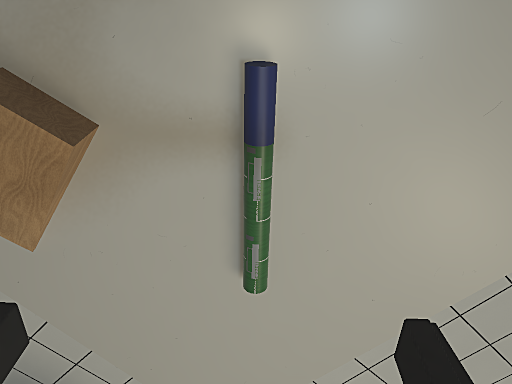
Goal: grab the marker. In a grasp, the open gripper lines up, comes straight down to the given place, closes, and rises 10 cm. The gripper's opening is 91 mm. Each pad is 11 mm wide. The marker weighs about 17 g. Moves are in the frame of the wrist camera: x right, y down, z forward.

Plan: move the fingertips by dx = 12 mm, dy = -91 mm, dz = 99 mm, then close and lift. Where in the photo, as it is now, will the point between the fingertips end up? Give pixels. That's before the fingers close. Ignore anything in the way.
[259, 76]

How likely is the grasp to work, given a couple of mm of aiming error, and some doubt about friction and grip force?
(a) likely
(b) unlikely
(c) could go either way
a
